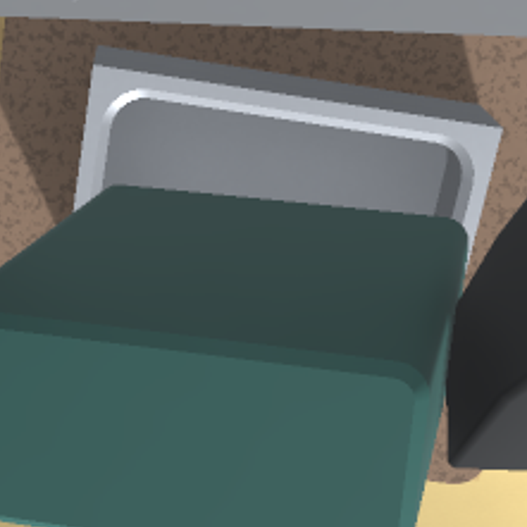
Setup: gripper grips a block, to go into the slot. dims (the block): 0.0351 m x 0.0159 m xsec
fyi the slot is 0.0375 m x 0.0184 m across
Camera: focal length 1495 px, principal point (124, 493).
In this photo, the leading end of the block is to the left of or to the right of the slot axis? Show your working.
Leading end at (273, 281), slot at (277, 208)
Gap along the axis ≈ 19.9 mm
Pushed straight in, it lands at (260, 225)
Its miss has a component of 20.5 px left
Scale that way ≈ 9.48 px/mm
Offset = 20.5 / 9.48 = 2.2 mm
So: Left
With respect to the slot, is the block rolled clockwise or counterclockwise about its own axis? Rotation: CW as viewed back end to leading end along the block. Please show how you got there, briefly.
Across its leading end, its midline runs from (105, 262) to (451, 301)
Matched to the slot, that would run from (106, 244) to (448, 320)
So it's rolled about 6° counterclockwise
So: Counterclockwise
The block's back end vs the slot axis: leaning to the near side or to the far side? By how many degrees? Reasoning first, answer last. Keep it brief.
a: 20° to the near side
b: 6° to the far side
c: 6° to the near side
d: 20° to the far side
Leading end at (273, 281)
30 mm back along its center line: (205, 382)
If it were straight, that would be at (302, 401)
The difference has a component of 38.0 px to the near side
At about 12.07 px/mm, that's 38.0 / 12.07 = 3.1 mm
Its back end leans asin(3.1 / 30) = 6° that way, so its leading end points to the far side
So: c
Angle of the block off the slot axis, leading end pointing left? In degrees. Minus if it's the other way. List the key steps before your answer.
Leading end at (273, 281)
30 mm back along its center line: (205, 382)
If it were straight, that would be at (302, 401)
The difference has a component of 88.9 px left
At about 13.06 px/mm, that's 88.9 / 13.06 = 6.8 mm
Its back end leans asin(6.8 / 30) = 13° that way, so its leading end points right
So: -13
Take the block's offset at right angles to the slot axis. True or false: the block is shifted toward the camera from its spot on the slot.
False
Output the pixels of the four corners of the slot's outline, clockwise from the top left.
(115, 94), (471, 149), (429, 316), (90, 265)
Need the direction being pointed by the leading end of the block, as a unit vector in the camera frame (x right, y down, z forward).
[0.26, -0.38, 0.88]
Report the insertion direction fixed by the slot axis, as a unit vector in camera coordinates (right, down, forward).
[0.02, -0.43, 0.90]
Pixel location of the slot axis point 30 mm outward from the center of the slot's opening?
(302, 297)
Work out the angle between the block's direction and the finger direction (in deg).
41°
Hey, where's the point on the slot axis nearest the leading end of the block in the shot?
(293, 263)
